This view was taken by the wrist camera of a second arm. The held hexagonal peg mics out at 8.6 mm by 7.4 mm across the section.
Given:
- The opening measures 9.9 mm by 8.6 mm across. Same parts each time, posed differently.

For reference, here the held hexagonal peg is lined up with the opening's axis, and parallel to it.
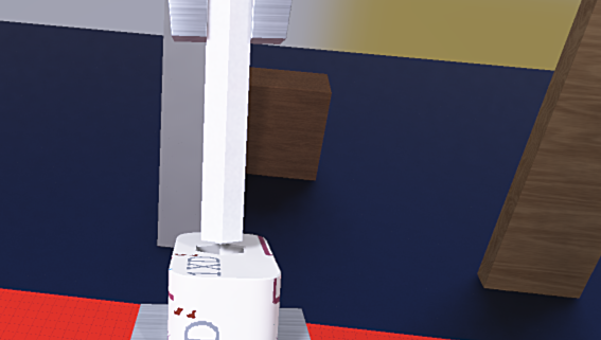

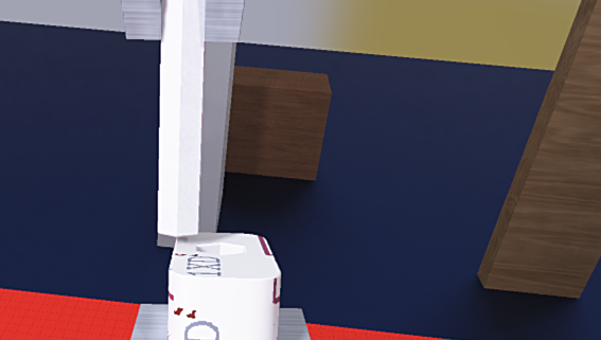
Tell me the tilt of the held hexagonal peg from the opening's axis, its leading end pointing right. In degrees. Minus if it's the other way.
0

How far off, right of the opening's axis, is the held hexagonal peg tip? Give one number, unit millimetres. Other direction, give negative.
-8.0

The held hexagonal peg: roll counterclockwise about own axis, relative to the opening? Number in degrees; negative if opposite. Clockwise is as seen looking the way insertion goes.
-2

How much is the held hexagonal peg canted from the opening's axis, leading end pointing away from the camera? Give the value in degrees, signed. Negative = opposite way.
3

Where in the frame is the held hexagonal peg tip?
x=178, y=232

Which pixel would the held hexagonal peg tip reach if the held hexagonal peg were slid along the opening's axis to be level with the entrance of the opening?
x=178, y=243

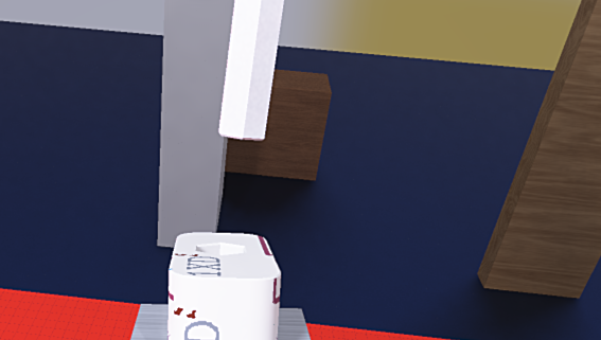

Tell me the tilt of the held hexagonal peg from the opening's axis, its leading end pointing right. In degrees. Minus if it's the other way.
-5

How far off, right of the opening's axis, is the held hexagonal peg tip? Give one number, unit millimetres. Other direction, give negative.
2.8

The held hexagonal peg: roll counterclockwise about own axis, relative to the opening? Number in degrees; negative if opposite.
1

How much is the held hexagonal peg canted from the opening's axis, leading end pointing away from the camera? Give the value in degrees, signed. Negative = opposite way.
3

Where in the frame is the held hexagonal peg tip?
x=240, y=137

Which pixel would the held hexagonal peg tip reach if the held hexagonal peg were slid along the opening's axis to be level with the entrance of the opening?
x=235, y=256

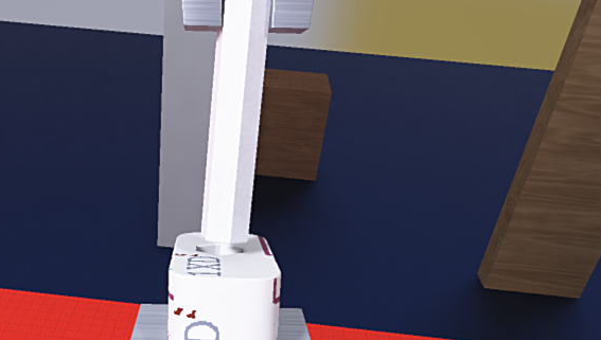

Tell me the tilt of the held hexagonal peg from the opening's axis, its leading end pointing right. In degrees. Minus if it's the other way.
-3

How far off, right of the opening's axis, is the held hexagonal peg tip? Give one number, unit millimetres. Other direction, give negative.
0.5

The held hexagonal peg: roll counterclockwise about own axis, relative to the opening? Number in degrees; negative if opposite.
12

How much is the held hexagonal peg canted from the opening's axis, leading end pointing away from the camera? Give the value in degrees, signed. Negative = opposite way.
0

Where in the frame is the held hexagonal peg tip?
x=223, y=239

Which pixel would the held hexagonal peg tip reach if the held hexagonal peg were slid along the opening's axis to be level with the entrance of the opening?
x=223, y=255

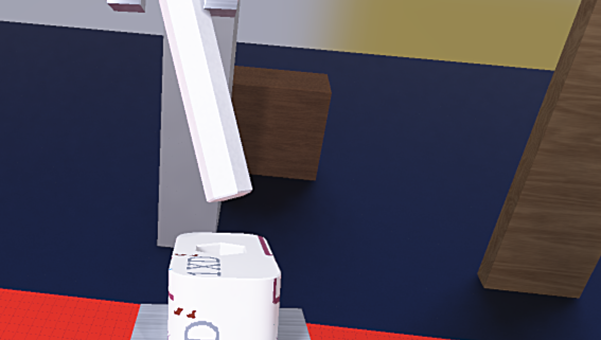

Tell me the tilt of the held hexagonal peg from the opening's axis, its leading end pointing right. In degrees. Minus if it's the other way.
15

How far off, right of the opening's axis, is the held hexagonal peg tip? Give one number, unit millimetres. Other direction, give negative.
1.3

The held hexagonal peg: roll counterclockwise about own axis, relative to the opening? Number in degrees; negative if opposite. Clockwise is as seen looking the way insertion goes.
19

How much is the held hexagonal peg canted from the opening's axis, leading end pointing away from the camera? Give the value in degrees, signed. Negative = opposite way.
-13

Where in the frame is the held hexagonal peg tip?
x=229, y=197

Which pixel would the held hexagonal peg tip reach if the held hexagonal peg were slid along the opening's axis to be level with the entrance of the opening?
x=227, y=249

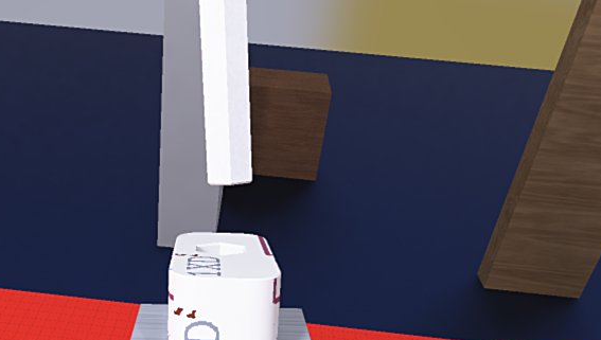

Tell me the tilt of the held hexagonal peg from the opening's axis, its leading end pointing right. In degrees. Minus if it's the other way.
4

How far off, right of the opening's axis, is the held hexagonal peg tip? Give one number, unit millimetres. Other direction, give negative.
1.1

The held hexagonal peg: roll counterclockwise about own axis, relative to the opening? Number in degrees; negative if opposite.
1

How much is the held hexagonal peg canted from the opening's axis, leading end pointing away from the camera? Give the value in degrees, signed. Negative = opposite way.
0

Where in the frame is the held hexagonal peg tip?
x=229, y=182

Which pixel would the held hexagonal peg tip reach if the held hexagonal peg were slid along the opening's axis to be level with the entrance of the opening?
x=226, y=254

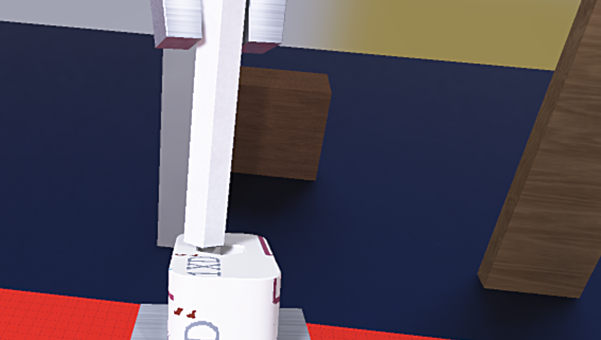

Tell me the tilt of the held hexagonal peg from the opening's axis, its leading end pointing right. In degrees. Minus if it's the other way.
-3

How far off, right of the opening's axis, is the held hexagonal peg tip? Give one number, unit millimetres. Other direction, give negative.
-3.2

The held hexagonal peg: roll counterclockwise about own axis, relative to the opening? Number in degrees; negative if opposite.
-2

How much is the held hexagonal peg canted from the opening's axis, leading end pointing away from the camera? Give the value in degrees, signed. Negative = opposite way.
9

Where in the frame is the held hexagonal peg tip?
x=204, y=241

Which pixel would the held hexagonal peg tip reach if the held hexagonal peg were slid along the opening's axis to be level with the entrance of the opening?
x=204, y=244
